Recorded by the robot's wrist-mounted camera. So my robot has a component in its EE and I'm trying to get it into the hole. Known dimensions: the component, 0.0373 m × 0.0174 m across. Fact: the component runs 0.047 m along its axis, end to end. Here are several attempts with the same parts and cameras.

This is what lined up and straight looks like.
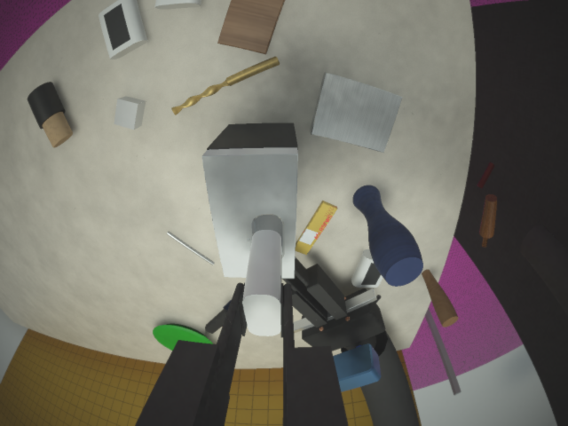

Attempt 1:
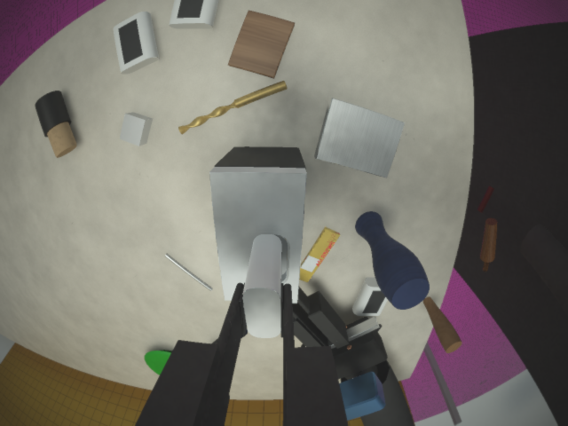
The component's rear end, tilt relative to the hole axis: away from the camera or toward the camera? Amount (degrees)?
0°

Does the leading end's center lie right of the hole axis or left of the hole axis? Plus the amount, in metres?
Left, 0.0034 m

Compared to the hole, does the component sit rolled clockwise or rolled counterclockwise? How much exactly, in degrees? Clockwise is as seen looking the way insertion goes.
Counterclockwise, 2°

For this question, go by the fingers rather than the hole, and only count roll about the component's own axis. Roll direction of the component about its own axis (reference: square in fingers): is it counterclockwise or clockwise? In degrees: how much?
0°
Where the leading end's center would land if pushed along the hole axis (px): (268, 257)

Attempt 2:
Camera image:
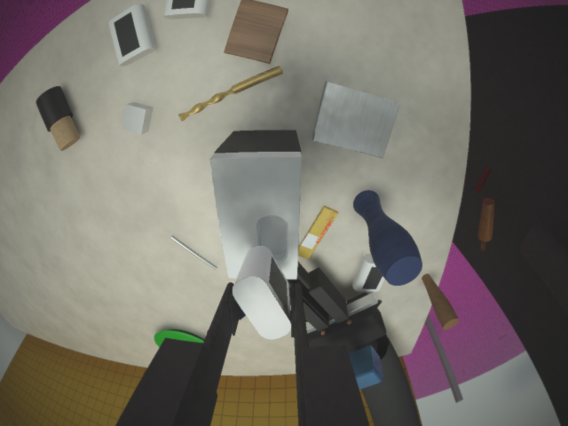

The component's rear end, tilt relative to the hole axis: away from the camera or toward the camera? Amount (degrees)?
Toward, 21°

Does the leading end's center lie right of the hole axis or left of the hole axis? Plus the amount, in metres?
Left, 0.0021 m

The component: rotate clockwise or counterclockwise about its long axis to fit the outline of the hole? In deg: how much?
Clockwise, 27°

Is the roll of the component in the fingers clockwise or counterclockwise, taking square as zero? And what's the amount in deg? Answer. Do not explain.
Counterclockwise, 27°
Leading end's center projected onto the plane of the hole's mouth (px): (268, 252)

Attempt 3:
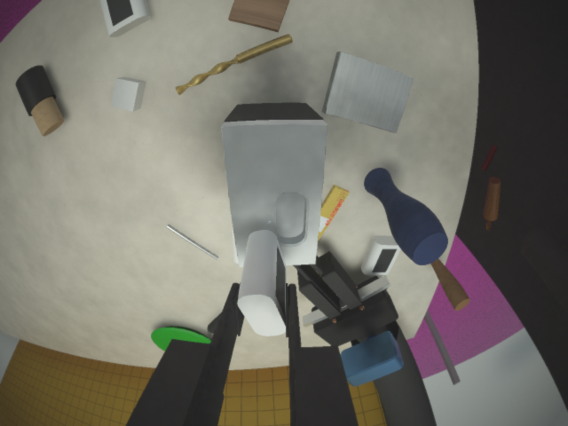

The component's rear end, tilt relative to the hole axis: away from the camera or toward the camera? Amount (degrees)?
0°

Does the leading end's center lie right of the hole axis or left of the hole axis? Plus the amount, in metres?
Left, 0.0159 m

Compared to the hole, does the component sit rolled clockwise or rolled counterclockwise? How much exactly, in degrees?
Counterclockwise, 14°

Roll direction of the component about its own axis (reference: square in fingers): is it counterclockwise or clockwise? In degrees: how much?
Counterclockwise, 14°
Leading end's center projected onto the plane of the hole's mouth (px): (267, 244)

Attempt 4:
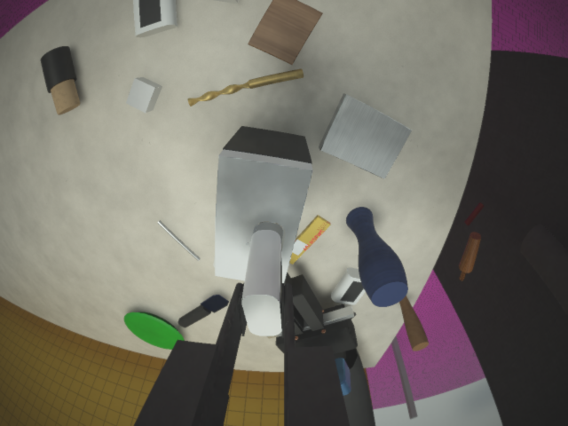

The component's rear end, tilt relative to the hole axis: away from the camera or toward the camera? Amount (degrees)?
Away, 1°

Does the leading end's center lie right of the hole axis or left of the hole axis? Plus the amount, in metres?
Right, 0.0009 m

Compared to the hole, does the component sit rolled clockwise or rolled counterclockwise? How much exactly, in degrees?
Counterclockwise, 12°

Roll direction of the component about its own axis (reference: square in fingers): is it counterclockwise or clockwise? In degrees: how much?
Counterclockwise, 2°
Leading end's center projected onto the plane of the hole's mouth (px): (269, 240)

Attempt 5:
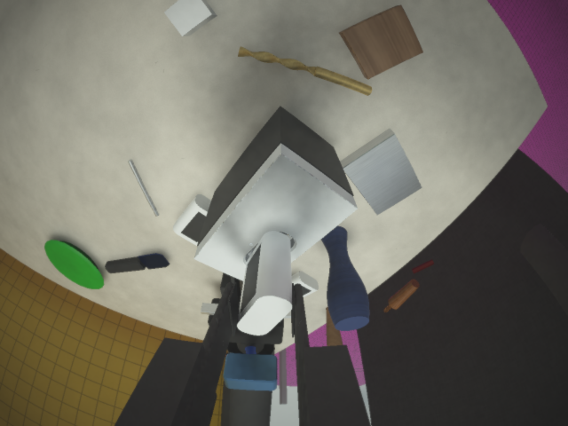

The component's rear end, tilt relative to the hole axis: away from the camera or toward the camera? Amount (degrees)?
Toward, 7°

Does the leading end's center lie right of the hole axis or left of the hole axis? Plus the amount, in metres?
Left, 0.0008 m

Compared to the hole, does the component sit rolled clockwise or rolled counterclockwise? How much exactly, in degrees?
Counterclockwise, 9°

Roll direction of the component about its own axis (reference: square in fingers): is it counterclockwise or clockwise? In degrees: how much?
Clockwise, 29°
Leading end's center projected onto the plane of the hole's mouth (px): (267, 250)

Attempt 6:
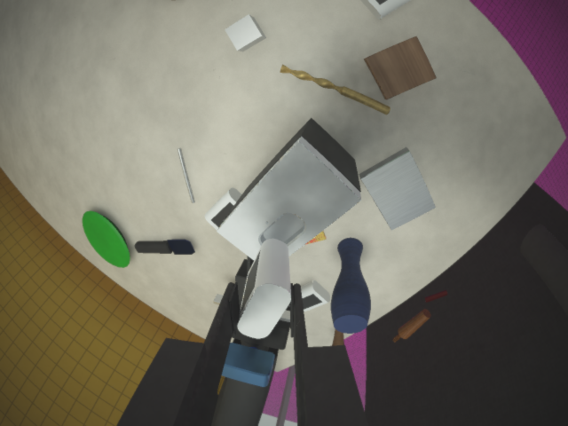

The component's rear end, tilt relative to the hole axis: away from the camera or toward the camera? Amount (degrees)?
Toward, 15°

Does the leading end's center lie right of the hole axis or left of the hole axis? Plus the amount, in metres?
Left, 0.0021 m

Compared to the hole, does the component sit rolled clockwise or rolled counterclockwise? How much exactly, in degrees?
Counterclockwise, 16°

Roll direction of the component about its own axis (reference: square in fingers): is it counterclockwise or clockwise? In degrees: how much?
Clockwise, 25°
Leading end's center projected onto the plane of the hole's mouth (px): (276, 237)

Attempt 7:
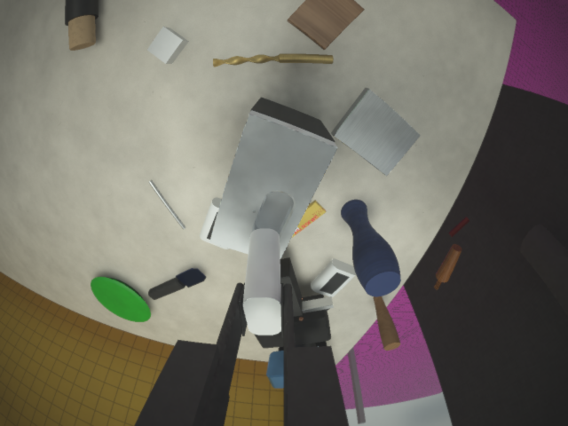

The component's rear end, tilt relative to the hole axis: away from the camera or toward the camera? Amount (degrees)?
Away, 3°

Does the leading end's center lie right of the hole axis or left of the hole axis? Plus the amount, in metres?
Left, 0.0031 m

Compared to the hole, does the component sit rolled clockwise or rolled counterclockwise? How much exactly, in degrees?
Counterclockwise, 22°

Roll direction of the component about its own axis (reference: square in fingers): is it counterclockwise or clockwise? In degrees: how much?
0°
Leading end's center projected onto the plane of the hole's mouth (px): (267, 230)
